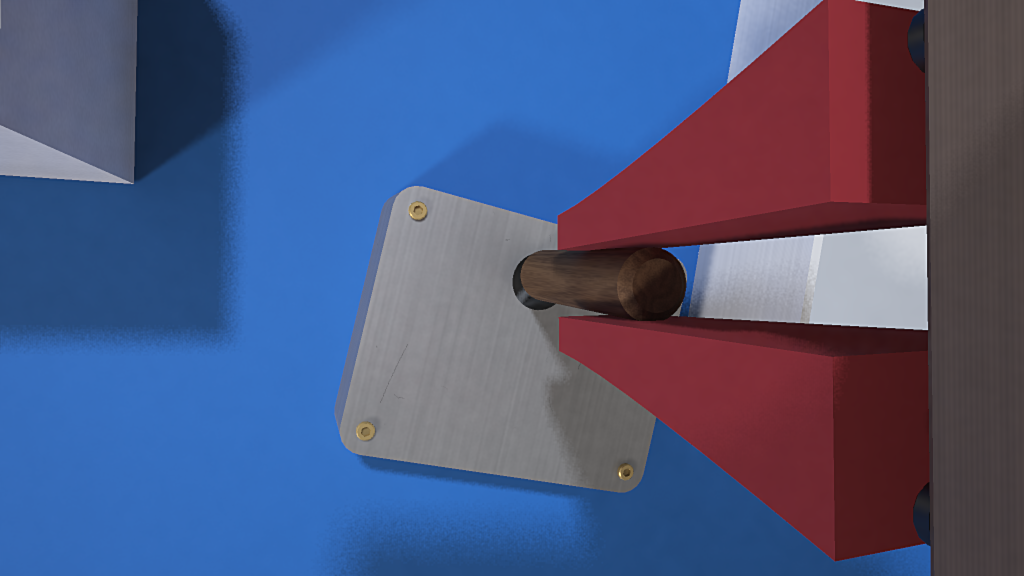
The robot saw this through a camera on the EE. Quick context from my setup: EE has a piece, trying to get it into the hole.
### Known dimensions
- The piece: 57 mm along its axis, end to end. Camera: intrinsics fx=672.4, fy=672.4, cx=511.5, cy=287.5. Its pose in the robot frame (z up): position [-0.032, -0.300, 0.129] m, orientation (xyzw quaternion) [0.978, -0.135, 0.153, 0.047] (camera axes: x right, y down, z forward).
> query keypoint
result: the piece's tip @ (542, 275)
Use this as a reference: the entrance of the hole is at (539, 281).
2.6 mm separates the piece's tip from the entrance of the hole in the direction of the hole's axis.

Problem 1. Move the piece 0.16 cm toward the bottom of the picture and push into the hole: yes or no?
No. Tilt the piece's back end 3° away from the viewer, pivoting on its tip. Then make that move, and push it straight in.

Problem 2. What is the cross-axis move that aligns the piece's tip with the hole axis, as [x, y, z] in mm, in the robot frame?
[-0.2, -1.6, 0.0]

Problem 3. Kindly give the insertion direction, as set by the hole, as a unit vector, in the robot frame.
[0.00, 0.00, -1.00]

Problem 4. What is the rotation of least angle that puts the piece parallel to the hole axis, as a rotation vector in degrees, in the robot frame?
[1, 3, 0]

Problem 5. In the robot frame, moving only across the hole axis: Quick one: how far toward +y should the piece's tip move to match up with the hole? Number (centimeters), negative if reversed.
-0.16
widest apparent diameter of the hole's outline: 57 px
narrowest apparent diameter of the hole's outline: 53 px
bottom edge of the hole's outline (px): (536, 310)
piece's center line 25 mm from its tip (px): (581, 278)
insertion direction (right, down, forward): [-0.31, -0.05, 0.95]
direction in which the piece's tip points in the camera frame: [-0.26, -0.05, 0.96]
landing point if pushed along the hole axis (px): (538, 274)
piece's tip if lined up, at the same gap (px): (543, 282)
